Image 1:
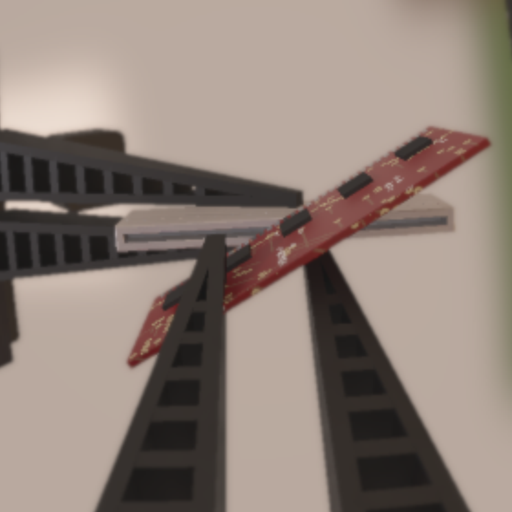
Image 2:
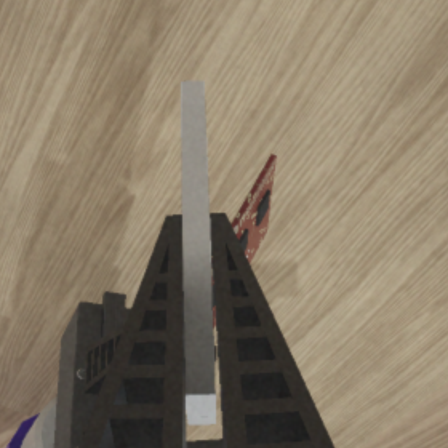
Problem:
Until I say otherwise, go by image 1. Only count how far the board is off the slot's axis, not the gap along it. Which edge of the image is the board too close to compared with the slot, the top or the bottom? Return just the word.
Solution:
top
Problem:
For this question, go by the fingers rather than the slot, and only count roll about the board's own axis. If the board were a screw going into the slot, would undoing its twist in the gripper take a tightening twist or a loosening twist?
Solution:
It would take a tightening twist of 29 degrees.
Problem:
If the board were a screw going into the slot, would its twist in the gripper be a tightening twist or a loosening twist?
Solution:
It would be a loosening twist of 29 degrees.
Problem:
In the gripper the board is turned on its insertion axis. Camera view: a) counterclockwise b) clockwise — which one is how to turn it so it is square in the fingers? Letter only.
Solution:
b
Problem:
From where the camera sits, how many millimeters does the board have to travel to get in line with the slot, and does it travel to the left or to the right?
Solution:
1 mm, to the left
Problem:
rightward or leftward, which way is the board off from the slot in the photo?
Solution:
rightward
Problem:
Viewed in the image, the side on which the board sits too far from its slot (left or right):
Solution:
Right
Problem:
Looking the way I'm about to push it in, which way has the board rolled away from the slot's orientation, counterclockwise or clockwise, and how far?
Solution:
Counterclockwise, 29°.
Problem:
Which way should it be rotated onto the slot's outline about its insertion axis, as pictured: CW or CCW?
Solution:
CW
